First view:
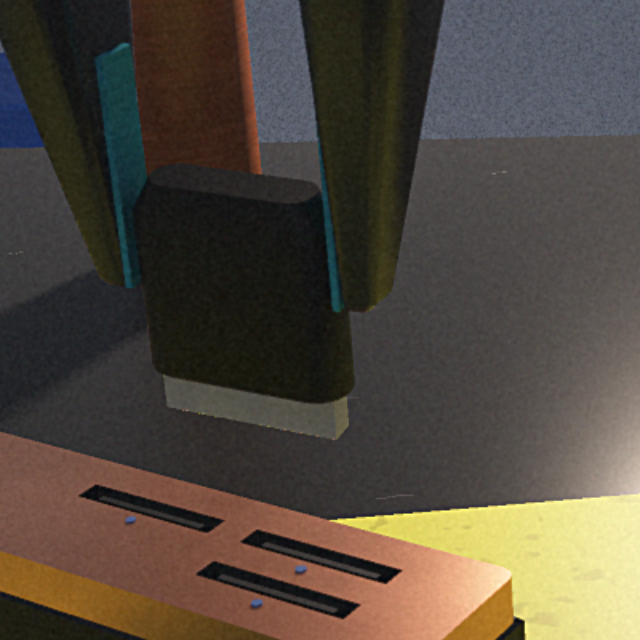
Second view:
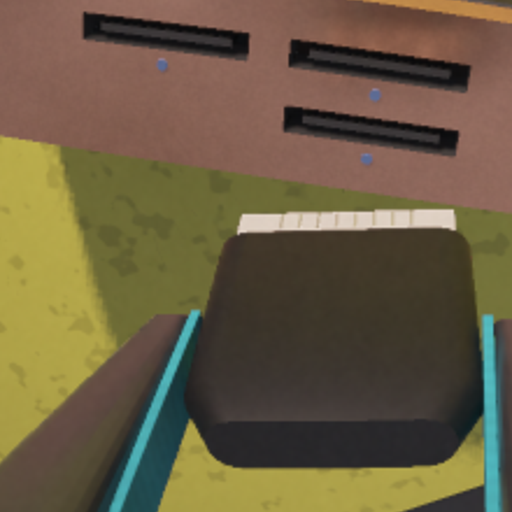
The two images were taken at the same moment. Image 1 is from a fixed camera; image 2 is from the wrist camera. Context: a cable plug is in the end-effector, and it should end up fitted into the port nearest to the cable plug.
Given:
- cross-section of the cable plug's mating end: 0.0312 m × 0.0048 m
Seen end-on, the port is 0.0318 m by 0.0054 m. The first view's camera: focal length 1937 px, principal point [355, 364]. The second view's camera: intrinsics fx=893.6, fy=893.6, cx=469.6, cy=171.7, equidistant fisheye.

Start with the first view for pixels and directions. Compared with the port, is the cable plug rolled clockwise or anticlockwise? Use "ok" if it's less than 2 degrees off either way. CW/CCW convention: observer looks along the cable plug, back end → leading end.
Anticlockwise
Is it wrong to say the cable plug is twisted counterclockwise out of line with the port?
No
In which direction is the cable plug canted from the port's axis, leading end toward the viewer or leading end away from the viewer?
Away
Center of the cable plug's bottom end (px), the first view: [257, 416]
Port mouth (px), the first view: [276, 589]
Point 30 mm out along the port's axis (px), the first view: [259, 432]
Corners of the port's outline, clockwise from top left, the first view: [194, 574], [213, 560], [361, 604], [343, 619]
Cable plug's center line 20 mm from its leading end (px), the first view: [245, 310]
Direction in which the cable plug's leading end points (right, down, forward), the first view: [0.06, 0.86, 0.50]
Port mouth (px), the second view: [370, 131]
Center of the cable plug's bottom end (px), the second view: [348, 224]
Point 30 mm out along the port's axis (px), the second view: [350, 214]
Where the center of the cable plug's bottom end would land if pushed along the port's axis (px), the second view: [370, 131]
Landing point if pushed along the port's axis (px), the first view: [276, 589]
